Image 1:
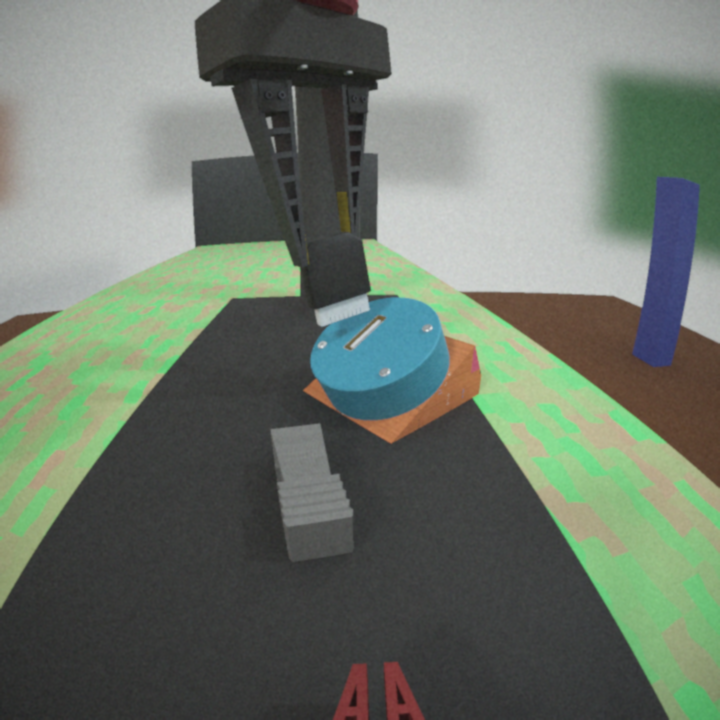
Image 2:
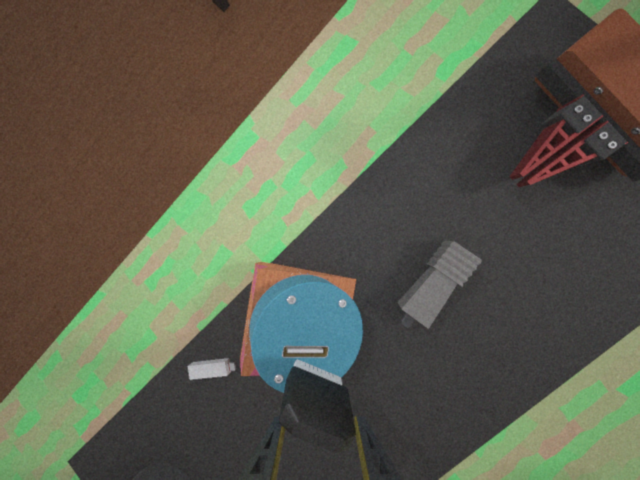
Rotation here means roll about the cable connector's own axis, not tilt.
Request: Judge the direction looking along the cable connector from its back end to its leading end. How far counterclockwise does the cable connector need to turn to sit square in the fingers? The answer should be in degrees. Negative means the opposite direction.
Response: +24
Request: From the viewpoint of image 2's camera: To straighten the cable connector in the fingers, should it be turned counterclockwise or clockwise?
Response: Counterclockwise
